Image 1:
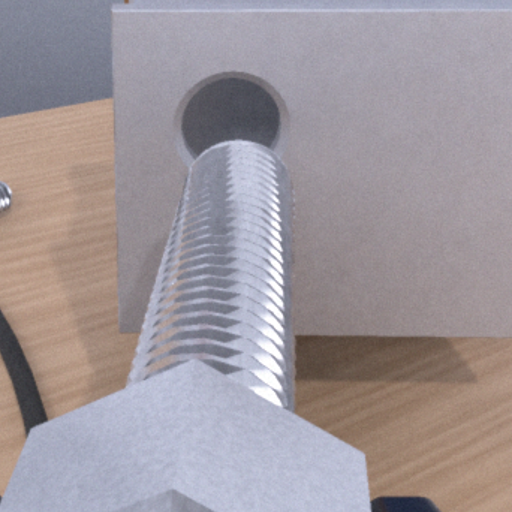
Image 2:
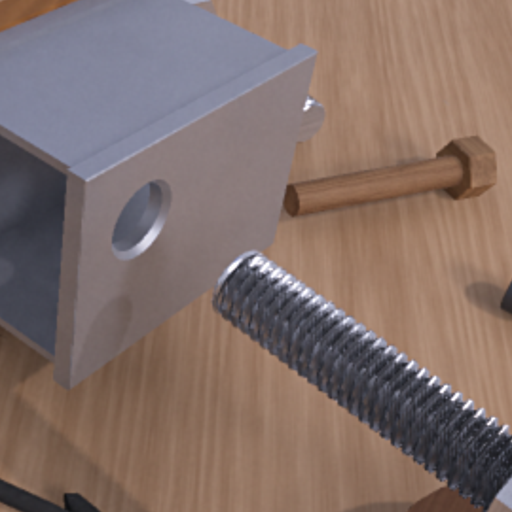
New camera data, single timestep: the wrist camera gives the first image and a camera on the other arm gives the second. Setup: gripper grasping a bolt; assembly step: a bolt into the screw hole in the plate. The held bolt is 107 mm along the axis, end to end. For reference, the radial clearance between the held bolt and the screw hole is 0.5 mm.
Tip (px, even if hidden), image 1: [238, 190]
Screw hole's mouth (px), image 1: [231, 129]
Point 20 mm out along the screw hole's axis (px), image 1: [235, 161]
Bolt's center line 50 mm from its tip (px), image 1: [219, 329]
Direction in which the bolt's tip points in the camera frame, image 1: [0.14, -0.44, 0.89]
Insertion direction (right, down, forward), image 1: [0.04, -0.43, 0.90]
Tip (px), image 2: [236, 281]
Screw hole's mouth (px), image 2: [142, 220]
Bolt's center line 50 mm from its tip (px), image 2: [389, 392]
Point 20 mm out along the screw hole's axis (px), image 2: [199, 255]
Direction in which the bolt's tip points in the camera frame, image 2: [-0.69, -0.54, 0.48]
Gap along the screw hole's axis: 32.6 mm
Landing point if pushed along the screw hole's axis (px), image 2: [141, 223]
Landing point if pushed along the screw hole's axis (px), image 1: [231, 134]
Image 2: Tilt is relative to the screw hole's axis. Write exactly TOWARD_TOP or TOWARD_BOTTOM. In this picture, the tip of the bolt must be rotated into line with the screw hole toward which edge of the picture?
TOWARD_BOTTOM
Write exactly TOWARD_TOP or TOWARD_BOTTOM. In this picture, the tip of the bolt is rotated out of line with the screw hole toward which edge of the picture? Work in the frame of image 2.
TOWARD_TOP
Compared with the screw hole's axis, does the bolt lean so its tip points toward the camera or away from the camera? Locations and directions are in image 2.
Away
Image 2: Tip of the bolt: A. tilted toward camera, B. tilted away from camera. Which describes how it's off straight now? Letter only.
B
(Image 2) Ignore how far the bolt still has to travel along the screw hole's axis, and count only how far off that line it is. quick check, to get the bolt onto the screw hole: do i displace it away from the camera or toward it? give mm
toward the camera, 0.7 mm
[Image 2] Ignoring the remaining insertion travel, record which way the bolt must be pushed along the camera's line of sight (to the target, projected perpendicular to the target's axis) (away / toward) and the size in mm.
Toward, 0.7 mm
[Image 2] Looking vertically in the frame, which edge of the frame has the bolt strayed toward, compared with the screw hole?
The bottom edge
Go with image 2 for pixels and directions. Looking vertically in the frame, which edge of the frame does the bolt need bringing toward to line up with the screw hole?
The top edge
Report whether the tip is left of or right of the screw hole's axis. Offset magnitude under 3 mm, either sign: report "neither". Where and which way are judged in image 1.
neither
